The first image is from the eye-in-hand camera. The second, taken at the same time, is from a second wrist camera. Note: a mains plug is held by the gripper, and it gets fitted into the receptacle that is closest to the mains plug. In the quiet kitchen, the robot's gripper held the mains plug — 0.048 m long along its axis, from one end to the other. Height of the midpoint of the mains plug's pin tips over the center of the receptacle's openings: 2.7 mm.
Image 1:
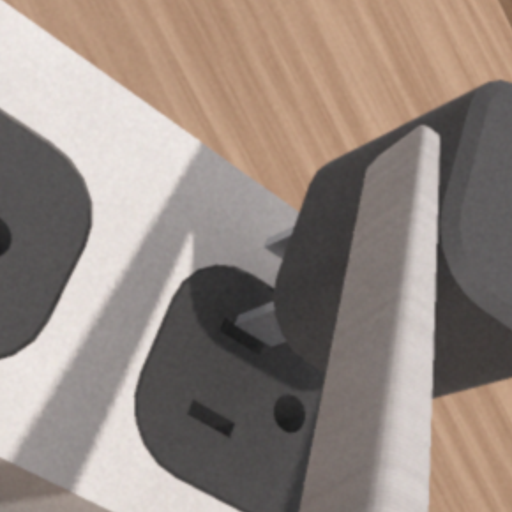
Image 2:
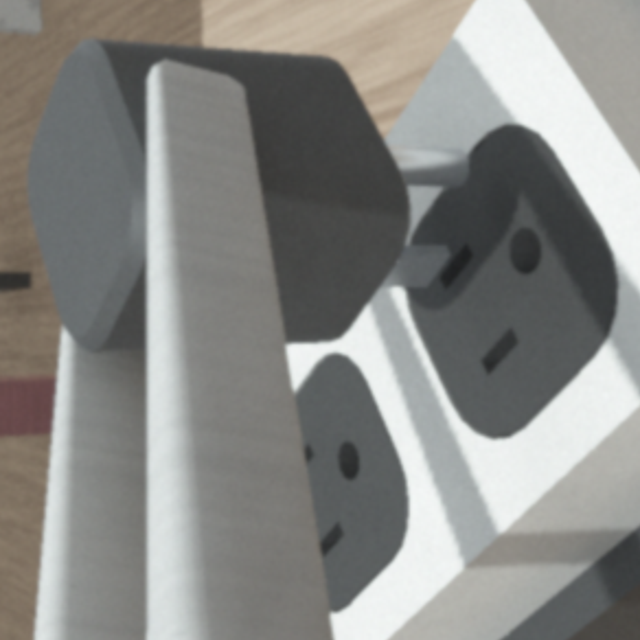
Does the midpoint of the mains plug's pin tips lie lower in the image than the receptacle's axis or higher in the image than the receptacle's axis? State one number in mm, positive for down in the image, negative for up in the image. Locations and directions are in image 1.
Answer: -9.1

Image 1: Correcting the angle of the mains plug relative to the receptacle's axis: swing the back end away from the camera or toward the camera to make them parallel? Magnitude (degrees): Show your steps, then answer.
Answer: If it were straight, the mains plug would be seen about 40° from end-on
It's seen about 39° from end-on
Its back end leans 40 - 39 = 1° toward the camera, so its leading end points away from the camera
Answer: away, 1°

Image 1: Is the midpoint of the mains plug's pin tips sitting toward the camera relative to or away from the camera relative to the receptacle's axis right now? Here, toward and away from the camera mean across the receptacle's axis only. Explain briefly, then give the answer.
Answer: Image 1: leading end at [295, 310], receptacle at [256, 394]
Image 2: leading end at [436, 200], receptacle at [498, 282]
Let g be the gap along the axis, d the offset away from image 1's camera, and s the offset downward in image 1
s ≈ -9.1 mm
In image 1 it looks 8.5 mm out along the axis: 0.6 g + 0.8 d + 0.04 s = 8.5
In image 2 it looks 7.2 mm out along the axis: 0.77 g - 0.08 d - 0.64 s = 7.2
Solving: g = 2.7 mm, d = 9.0 mm
Answer: away

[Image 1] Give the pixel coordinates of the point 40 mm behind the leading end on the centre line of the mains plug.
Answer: [496, 233]

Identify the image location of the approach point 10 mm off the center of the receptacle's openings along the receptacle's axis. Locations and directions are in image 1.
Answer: [301, 379]

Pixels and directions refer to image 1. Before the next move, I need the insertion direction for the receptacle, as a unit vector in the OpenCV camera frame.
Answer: [-0.71, 0.29, 0.64]

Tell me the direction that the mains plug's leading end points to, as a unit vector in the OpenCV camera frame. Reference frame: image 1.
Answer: [-0.71, 0.28, 0.65]

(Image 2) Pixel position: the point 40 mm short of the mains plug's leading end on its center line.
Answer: [142, 195]

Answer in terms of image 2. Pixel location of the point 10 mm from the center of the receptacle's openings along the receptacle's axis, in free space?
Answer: [429, 282]

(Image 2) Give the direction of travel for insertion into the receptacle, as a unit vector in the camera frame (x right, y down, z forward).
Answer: [0.91, 0.03, 0.42]

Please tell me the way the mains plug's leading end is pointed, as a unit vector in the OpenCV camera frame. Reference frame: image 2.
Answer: [0.91, 0.02, 0.42]

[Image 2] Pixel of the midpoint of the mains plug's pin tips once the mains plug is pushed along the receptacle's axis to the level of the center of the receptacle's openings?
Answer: [454, 200]

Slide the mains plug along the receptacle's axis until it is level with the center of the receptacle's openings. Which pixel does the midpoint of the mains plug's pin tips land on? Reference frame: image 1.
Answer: [284, 314]
